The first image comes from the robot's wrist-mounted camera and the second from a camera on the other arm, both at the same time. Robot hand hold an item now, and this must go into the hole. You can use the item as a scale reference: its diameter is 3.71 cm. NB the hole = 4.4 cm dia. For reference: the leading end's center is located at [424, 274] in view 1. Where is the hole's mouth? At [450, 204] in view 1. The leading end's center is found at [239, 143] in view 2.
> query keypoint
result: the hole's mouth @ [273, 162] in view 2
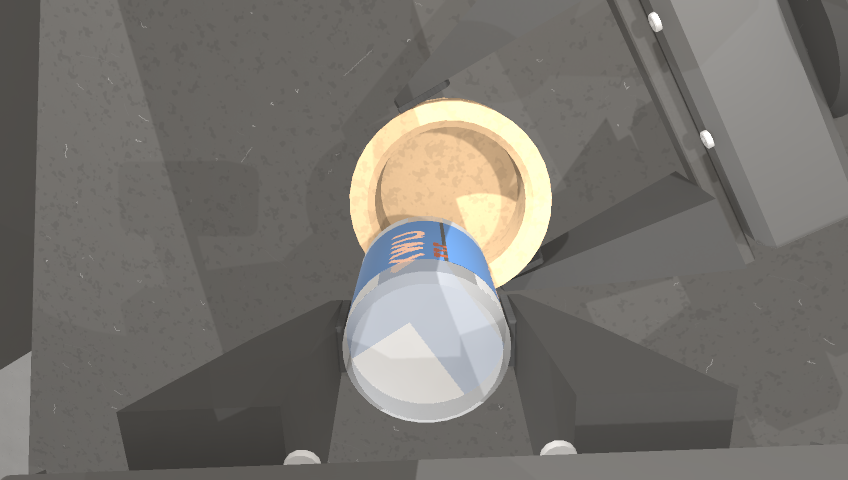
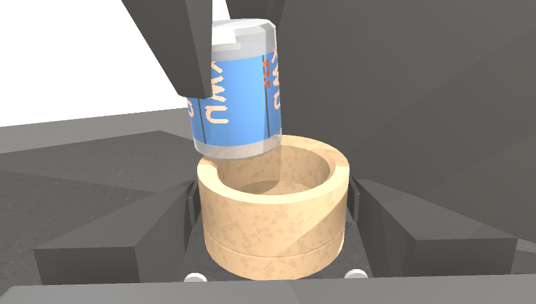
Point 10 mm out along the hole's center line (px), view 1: [450, 212]
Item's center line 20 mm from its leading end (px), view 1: [425, 301]
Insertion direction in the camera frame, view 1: [0.02, -0.26, 0.96]
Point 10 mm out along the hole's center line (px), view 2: [272, 139]
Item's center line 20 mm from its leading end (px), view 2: [233, 98]
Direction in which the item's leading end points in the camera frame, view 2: [0.07, 0.90, 0.43]
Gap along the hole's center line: 1.2 mm
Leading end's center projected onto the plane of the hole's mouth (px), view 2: [239, 145]
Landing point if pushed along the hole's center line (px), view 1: [424, 273]
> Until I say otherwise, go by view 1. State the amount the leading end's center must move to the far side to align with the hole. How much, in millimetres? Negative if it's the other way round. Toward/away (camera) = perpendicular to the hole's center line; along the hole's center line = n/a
-20.9
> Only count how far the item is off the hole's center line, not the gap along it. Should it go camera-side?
Yes.
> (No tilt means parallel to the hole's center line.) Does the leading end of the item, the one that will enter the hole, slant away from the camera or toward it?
toward
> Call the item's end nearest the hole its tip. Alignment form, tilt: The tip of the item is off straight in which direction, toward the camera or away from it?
The tip is off straight by 2° toward the camera.
